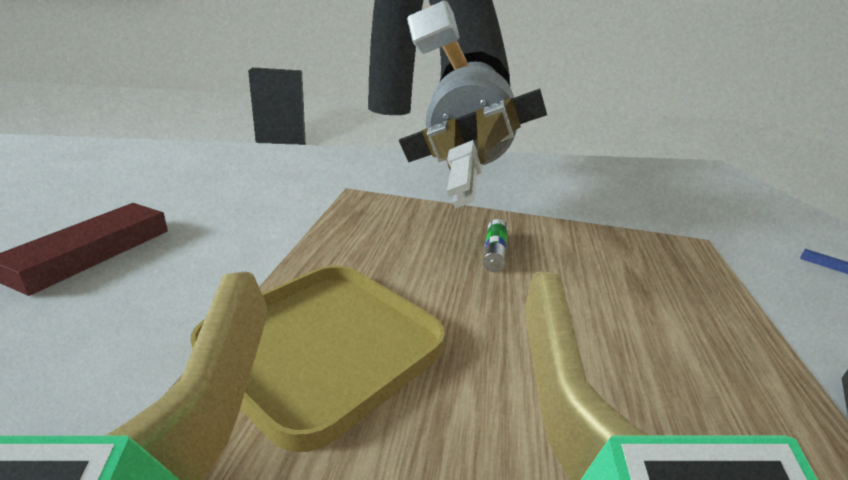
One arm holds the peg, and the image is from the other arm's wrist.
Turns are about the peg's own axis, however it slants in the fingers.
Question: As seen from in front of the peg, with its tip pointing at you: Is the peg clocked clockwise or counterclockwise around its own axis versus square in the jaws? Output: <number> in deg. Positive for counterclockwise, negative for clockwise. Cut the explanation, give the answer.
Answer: 3

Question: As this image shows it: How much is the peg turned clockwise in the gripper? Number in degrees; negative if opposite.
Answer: -3

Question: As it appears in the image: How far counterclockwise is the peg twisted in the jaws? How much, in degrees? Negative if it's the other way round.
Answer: 3
